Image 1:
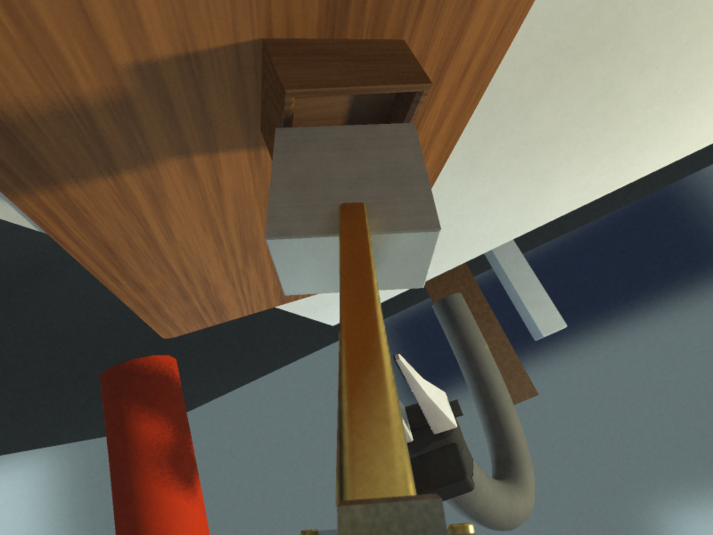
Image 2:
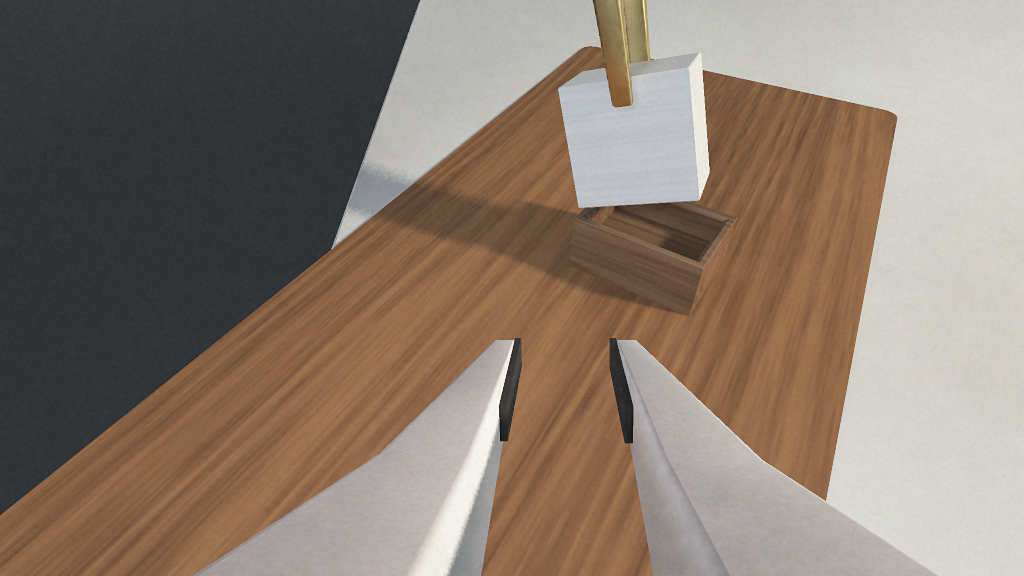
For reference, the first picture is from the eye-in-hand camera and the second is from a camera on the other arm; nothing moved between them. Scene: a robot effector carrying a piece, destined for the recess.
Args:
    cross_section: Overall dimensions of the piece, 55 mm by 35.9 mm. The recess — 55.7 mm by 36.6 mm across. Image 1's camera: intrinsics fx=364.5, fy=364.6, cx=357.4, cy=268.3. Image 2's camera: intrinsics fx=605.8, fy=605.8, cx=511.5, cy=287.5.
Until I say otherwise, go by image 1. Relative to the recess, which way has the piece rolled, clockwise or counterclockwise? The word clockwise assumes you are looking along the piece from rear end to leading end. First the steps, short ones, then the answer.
Across its leading end, its midline runs from (284, 163) to (408, 158)
Matched to the recess, that would run from (283, 152) to (405, 168)
So it's rolled about 13° counterclockwise
So: counterclockwise
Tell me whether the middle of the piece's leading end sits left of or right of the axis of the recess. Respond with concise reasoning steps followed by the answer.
Leading end at (346, 160), recess at (352, 132)
Gap along the axis ≈ 13.8 mm
Pushed straight in, it lands at (335, 137)
Its miss has a component of 16.9 px left
Scale that way ≈ 2.24 px/mm
Offset = 16.9 / 2.24 = 7.5 mm
So: left
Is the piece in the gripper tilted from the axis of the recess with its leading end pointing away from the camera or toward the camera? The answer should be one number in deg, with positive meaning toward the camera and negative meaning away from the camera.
-16
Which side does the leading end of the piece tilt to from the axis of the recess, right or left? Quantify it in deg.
14° right
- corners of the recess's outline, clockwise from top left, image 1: (296, 101), (419, 94), (392, 155), (289, 168)
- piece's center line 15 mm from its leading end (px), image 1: (348, 185)
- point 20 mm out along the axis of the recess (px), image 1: (368, 166)
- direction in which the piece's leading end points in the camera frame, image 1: [-0.06, -0.83, 0.55]
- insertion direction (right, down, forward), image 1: [-0.37, -0.86, 0.36]
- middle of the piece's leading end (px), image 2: (644, 190)
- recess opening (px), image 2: (656, 217)
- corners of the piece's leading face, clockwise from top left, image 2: (599, 182), (708, 174), (698, 200), (580, 208)
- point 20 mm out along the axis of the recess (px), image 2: (663, 182)
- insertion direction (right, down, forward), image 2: [-0.02, 0.73, 0.68]
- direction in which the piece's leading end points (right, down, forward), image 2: [0.21, 0.88, 0.43]
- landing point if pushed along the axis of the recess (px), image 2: (640, 214)
